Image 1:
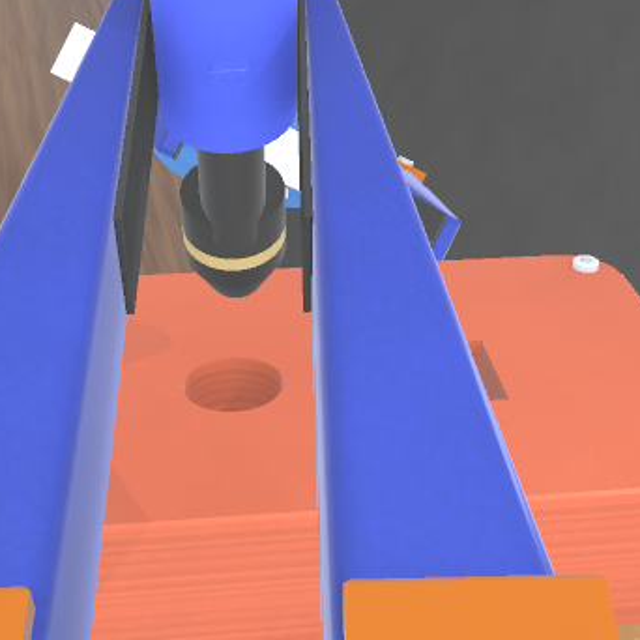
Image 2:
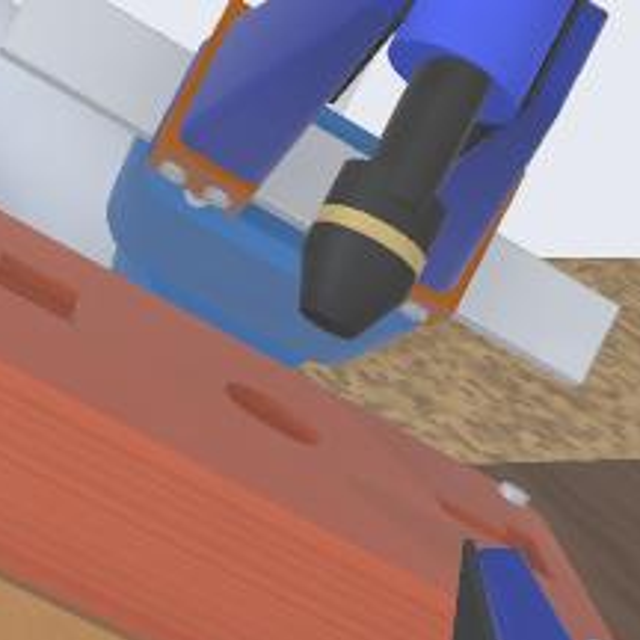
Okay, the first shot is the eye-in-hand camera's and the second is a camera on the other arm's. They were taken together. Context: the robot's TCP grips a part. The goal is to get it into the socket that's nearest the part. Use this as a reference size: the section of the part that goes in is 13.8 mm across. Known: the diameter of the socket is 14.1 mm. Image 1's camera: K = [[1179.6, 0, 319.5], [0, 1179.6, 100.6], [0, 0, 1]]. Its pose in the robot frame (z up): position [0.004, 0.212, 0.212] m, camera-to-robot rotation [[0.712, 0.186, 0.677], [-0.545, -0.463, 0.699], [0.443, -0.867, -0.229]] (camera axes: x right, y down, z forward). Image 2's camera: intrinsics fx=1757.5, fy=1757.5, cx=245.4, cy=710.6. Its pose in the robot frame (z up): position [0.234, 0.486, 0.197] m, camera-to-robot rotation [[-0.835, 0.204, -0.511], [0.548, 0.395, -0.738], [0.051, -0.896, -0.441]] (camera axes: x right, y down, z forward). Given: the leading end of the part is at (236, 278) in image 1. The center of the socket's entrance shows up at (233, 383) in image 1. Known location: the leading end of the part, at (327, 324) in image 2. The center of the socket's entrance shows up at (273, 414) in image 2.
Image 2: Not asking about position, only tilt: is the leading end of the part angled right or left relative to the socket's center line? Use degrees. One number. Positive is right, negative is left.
3
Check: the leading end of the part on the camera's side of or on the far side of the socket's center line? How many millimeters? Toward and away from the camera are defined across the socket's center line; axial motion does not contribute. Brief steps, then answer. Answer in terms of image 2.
Image 2: leading end at (327, 324), socket at (273, 414)
Image 1: leading end at (236, 278), socket at (233, 383)
Let g be the gap along the axis, d the offset away from image 2's camera, and s the offset to the right in image 2
s ≈ 0.1 mm
In image 2 it looks 12.0 mm out along the axis: 0.98 g + 0.22 d = 12.0
In image 1 it looks 14.4 mm out along the axis: 0.86 g - 0.51 d + 0.09 s = 14.4
Solving: g = 13.5 mm, d = -5.5 mm
So: Camera's side, 5.5 mm
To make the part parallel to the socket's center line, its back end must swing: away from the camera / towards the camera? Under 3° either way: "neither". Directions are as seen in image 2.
Towards
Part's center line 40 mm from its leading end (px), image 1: (226, 53)
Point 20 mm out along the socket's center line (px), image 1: (229, 252)
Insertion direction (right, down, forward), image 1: [0.00, 0.95, 0.31]
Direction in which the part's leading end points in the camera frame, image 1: [-0.02, 0.76, 0.65]
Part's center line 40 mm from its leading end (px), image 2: (483, 19)
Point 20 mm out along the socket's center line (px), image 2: (358, 269)
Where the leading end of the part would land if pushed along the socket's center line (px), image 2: (269, 423)
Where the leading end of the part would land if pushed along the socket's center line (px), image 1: (238, 363)
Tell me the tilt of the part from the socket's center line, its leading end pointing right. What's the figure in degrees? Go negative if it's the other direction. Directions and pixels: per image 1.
1
